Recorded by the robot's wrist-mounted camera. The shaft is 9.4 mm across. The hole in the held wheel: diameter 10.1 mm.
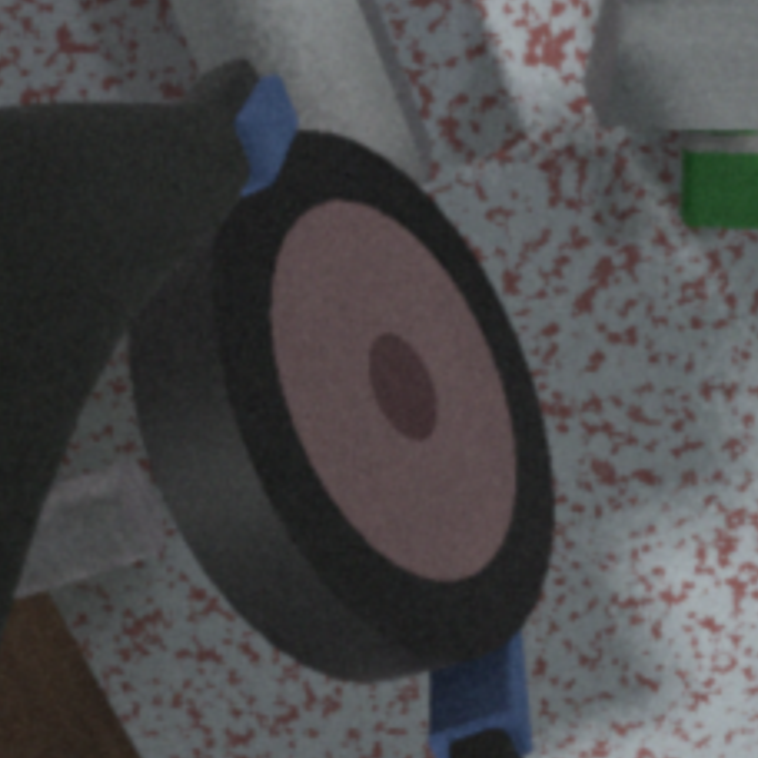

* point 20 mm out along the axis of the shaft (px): [335, 439]
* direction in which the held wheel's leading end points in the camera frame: [-0.78, 0.40, 0.49]
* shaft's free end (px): [141, 507]
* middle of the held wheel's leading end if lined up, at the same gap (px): [325, 443]
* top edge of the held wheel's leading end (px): [223, 173]
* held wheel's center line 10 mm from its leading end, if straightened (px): [417, 384]
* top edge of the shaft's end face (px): [125, 460]
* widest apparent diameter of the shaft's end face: 99 px
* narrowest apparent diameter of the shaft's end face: 35 px
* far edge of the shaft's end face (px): [157, 501]
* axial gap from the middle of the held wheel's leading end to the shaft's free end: 19 mm
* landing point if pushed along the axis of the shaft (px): [131, 485]
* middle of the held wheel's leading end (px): [316, 421]
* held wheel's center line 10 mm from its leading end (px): [403, 386]
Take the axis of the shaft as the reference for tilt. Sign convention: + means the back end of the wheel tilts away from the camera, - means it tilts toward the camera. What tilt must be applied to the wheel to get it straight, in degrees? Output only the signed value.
+21
